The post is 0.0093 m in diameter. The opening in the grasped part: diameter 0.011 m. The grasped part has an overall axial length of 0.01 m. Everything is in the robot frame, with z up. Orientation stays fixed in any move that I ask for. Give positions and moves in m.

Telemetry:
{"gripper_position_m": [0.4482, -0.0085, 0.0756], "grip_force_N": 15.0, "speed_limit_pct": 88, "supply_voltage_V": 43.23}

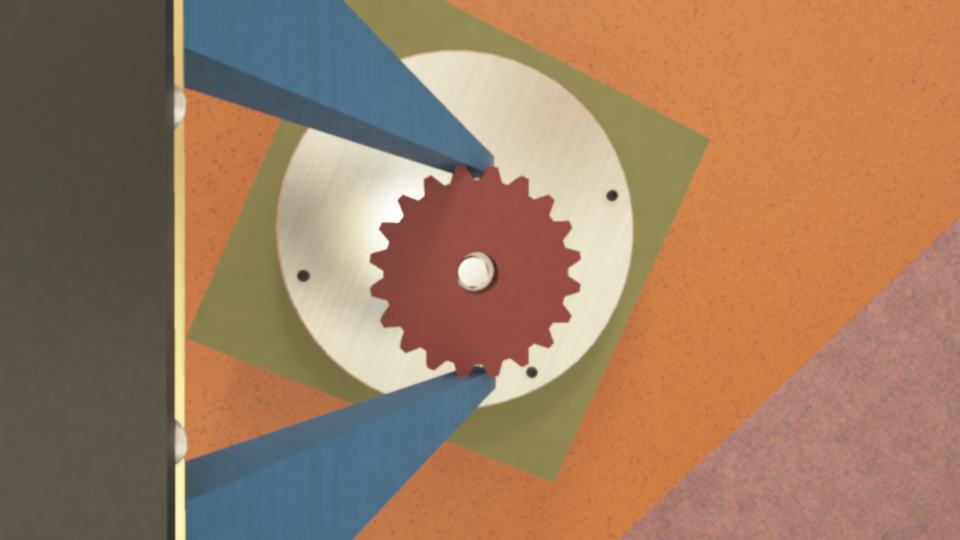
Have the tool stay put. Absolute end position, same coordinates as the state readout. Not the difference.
[0.4482, -0.0085, 0.0756]

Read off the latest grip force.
15.0 N
